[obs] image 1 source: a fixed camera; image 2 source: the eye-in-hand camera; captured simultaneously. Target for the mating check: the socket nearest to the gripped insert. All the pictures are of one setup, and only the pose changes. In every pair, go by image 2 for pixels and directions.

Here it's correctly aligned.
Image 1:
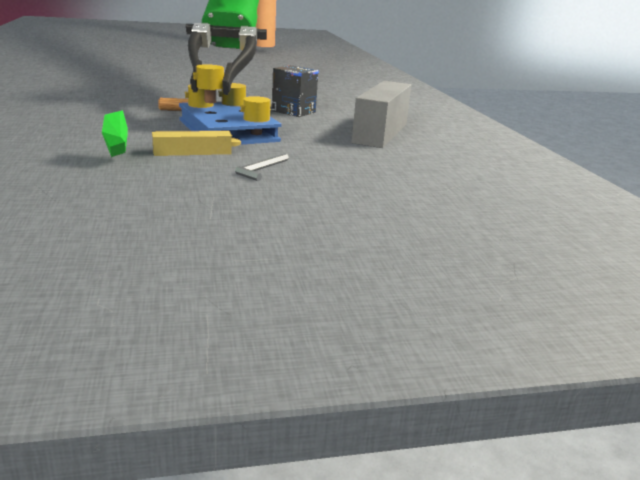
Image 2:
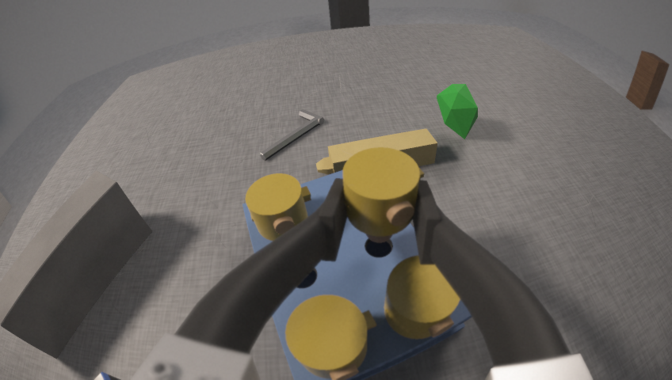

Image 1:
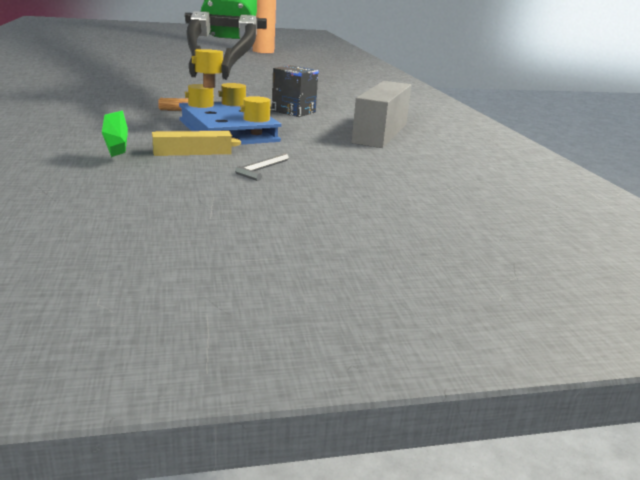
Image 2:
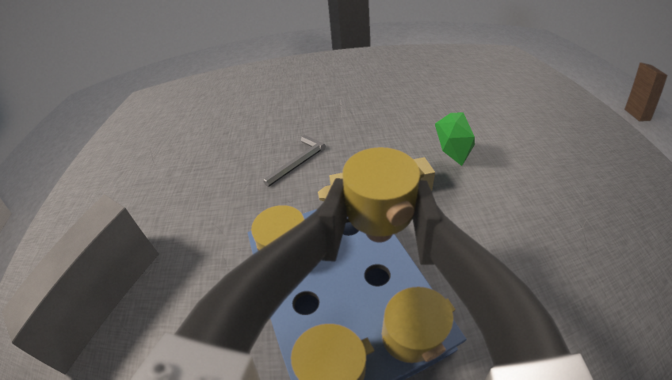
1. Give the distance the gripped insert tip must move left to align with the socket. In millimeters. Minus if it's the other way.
0.0
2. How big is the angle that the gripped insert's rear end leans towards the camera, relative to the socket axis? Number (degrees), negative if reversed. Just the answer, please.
2.6
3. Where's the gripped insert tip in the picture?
(379, 231)

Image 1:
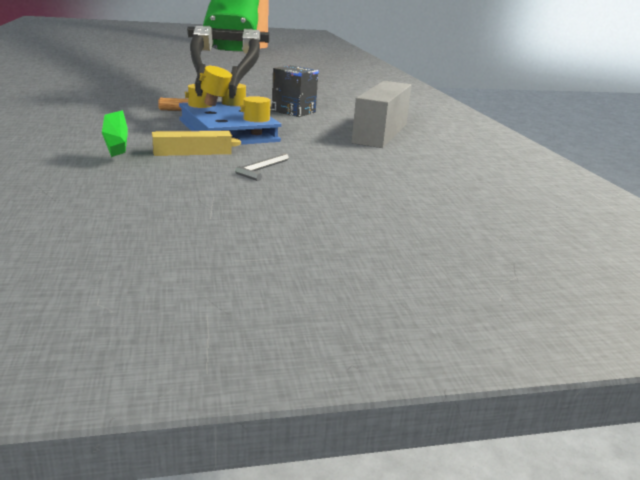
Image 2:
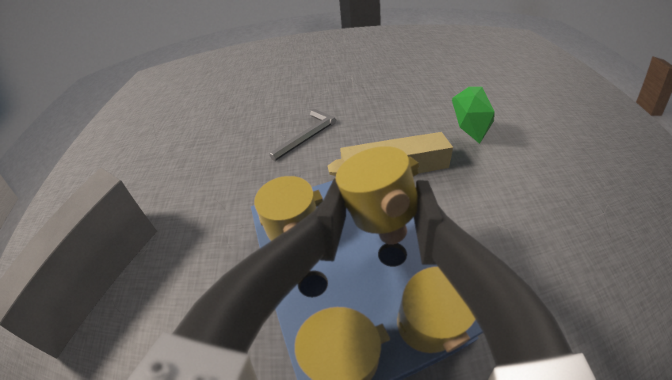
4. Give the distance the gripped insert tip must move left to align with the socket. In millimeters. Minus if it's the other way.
-0.5
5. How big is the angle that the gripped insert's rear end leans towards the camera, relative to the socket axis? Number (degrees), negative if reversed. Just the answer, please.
-5.4
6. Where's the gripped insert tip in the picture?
(393, 233)
